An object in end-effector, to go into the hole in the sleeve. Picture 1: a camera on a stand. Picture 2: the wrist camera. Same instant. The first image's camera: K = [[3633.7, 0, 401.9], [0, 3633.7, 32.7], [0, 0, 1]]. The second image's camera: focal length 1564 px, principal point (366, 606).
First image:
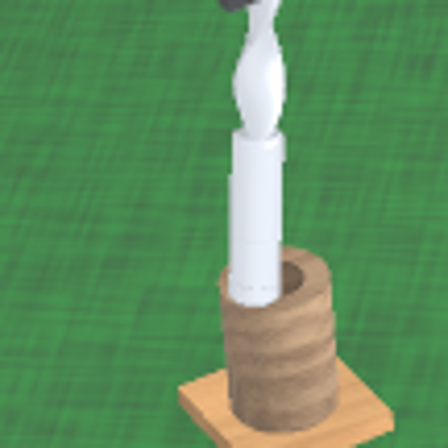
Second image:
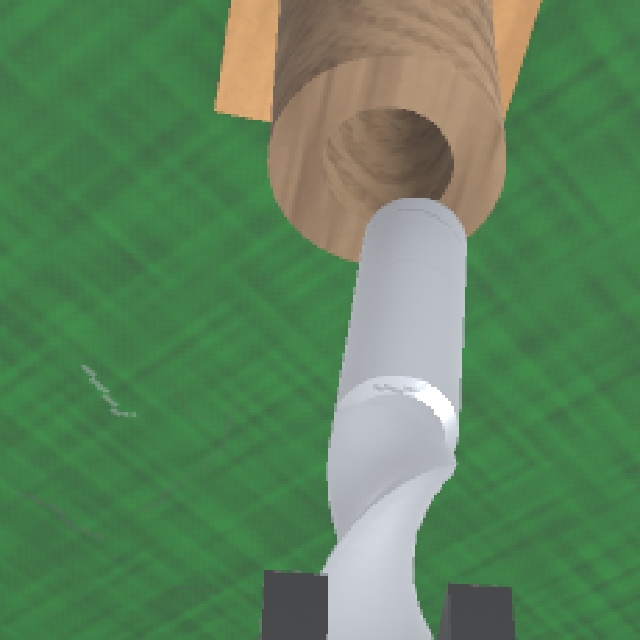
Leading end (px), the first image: (254, 298)
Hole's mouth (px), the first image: (274, 279)
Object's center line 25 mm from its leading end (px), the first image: (256, 177)
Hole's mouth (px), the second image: (387, 166)
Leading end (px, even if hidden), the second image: (415, 241)
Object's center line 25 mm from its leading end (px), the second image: (401, 376)
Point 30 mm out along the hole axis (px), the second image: (390, 386)
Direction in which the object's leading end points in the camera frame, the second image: [0.07, -0.61, 0.79]
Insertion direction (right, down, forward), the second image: [0.00, -0.75, 0.66]
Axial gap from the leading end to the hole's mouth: 0.9 mm
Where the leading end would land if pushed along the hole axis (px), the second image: (415, 236)
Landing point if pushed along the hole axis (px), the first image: (254, 301)
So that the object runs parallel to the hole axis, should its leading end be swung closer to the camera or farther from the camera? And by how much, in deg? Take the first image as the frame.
9.6° farther
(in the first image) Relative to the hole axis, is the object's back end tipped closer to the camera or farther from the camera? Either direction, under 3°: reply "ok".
Farther
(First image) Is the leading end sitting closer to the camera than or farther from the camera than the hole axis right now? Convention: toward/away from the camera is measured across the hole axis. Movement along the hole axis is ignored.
Closer
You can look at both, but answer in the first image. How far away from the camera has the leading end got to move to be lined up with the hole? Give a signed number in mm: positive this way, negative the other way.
6.7
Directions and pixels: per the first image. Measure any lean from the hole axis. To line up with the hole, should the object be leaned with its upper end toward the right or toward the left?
Its upper end should be leaned toward the left.
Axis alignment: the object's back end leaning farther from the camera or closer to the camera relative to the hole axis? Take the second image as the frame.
Closer
